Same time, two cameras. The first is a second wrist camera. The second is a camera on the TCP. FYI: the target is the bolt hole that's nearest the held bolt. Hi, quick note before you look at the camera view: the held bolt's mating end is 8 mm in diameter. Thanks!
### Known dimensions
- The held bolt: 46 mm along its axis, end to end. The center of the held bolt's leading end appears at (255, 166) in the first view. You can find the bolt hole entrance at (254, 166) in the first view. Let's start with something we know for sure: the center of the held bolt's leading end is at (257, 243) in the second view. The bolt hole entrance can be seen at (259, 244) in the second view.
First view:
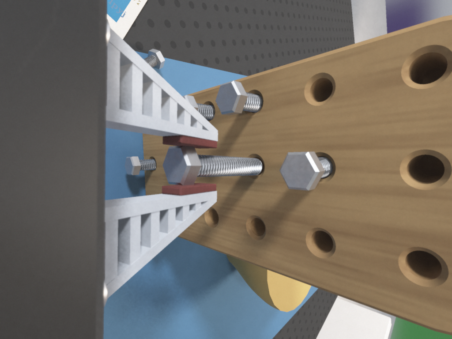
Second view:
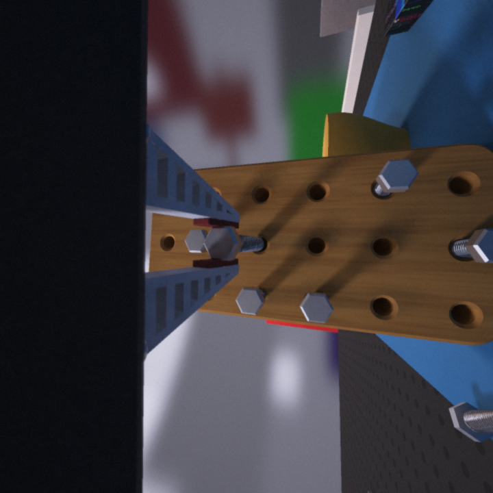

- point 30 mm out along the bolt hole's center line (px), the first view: (205, 171)
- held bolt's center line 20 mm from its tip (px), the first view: (227, 166)
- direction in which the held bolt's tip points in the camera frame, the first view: [0.65, 0.00, 0.76]
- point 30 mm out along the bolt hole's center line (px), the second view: (243, 239)
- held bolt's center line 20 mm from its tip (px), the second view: (245, 243)
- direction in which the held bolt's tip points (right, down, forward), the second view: [0.35, -0.01, 0.94]
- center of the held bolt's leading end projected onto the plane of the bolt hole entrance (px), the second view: (257, 244)
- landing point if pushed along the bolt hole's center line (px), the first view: (256, 166)
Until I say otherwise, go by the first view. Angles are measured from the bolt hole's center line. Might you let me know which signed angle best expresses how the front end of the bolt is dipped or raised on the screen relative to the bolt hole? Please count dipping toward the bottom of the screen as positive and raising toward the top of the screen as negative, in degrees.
+4°
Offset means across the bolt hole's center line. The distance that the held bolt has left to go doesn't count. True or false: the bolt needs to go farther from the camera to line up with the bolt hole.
True
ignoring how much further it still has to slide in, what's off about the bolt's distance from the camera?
it's too close
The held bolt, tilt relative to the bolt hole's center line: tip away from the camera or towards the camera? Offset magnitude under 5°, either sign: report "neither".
neither
